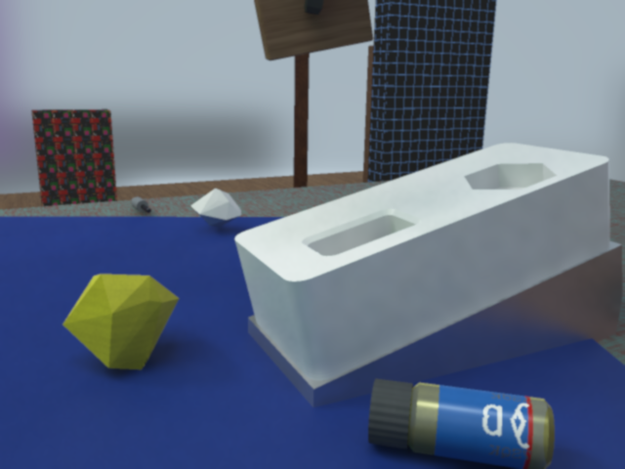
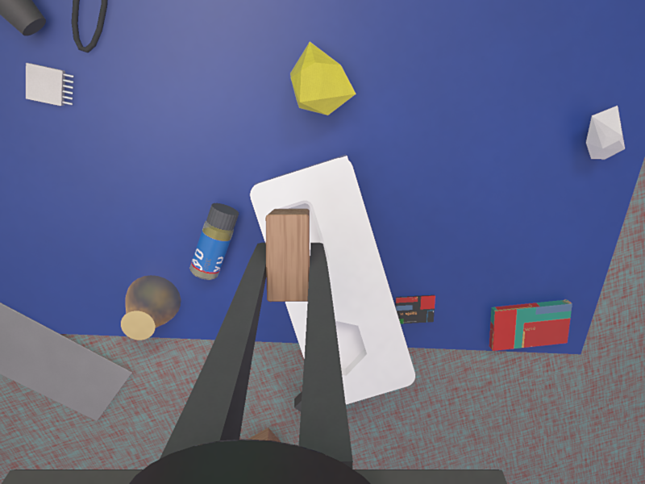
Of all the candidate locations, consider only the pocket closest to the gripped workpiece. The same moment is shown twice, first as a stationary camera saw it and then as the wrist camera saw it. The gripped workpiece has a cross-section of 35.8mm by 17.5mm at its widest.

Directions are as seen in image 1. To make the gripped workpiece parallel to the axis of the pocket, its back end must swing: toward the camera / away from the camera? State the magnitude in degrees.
toward, 2°

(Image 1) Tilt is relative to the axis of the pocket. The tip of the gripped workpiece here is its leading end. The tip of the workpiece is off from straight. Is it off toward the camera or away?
toward

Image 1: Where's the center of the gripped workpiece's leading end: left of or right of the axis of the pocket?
left

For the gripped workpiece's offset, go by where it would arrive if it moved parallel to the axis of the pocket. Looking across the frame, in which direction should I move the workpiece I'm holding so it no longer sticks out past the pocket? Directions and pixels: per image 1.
To the right.

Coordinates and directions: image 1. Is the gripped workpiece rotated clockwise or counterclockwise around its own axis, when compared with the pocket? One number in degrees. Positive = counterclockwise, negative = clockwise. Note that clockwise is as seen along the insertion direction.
-17

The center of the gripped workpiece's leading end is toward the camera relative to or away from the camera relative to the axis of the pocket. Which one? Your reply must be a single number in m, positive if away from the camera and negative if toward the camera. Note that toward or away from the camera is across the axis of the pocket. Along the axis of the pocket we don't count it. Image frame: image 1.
-0.002

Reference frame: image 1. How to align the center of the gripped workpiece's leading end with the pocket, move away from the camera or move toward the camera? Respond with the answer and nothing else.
away

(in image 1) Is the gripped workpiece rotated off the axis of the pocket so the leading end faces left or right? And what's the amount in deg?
left, 1°

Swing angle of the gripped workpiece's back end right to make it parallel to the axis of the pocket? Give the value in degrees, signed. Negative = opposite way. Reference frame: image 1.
-1
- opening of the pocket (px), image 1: (361, 230)
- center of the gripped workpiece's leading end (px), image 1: (318, 50)
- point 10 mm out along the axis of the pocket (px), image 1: (356, 206)
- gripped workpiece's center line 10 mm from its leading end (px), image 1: (312, 20)
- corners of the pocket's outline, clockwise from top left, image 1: (303, 240), (388, 209), (419, 221), (329, 255)
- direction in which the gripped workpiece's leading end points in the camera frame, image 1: [0.18, 0.93, 0.33]
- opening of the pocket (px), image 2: (301, 237)
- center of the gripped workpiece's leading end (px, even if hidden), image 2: (291, 246)
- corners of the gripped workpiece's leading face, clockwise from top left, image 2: (273, 209), (308, 209), (308, 281), (274, 281)
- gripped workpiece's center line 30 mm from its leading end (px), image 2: (288, 257)
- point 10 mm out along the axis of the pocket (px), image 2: (300, 239)
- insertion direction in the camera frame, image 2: [0.00, -0.13, 0.99]
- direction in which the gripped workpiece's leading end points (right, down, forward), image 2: [-0.02, -0.14, 0.99]
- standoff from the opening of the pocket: 0.069 m
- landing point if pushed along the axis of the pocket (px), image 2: (299, 231)
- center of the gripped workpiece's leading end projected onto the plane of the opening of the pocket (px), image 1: (351, 234)

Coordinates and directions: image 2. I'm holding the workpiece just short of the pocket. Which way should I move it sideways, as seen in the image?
Right.

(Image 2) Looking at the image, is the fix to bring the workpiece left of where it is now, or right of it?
The fix is to bring it right.
